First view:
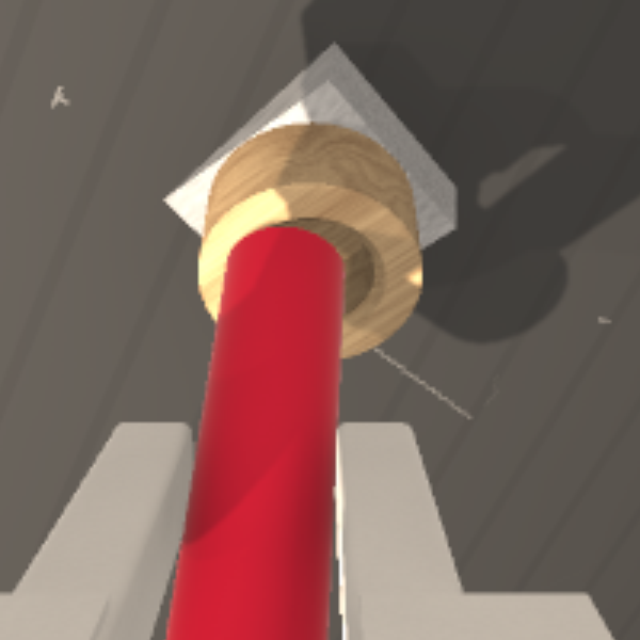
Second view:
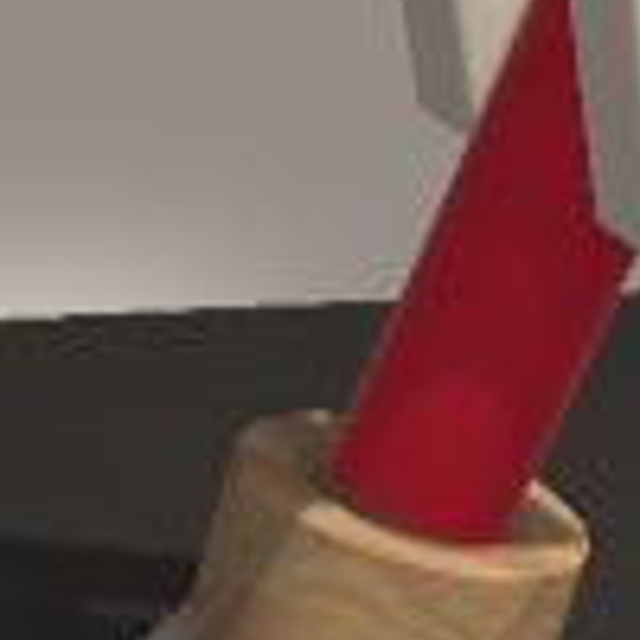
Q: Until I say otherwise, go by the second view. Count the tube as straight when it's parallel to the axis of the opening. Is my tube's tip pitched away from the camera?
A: No.
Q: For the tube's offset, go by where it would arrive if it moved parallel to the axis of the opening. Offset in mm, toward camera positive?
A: 6 mm
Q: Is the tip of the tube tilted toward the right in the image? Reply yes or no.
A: no
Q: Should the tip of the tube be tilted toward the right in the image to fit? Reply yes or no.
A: yes
